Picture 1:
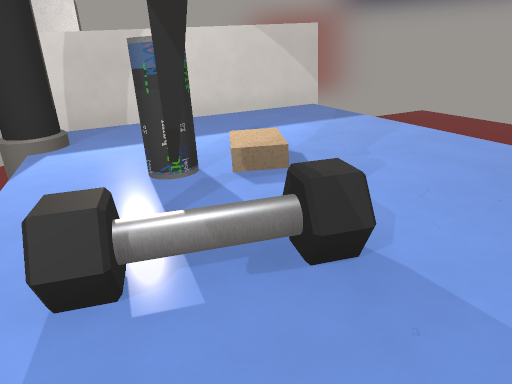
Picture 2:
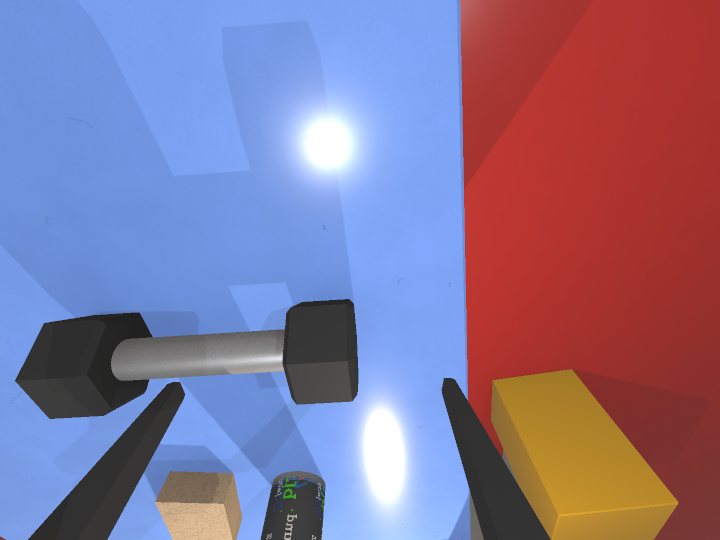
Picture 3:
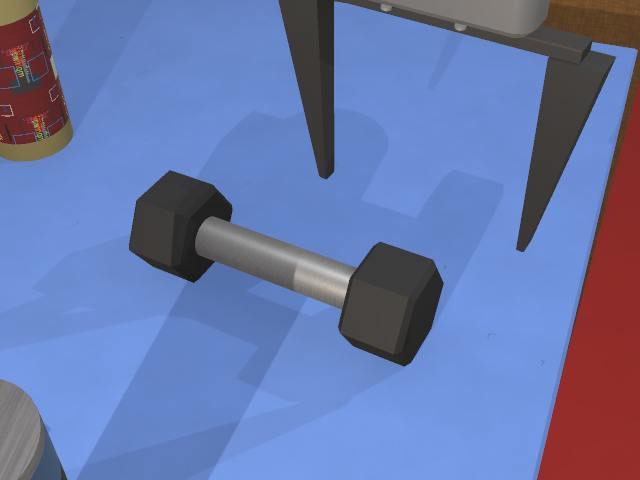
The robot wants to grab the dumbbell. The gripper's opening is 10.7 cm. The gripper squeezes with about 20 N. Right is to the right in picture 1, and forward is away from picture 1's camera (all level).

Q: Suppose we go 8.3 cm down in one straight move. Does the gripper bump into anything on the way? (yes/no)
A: yes
